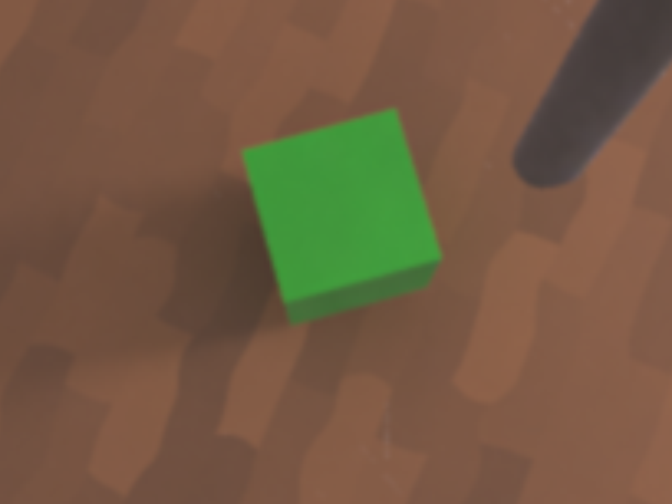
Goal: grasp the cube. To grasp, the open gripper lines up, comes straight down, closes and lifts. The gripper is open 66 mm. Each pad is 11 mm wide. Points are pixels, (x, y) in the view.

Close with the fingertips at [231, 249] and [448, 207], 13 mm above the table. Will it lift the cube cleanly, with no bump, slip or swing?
Yes.
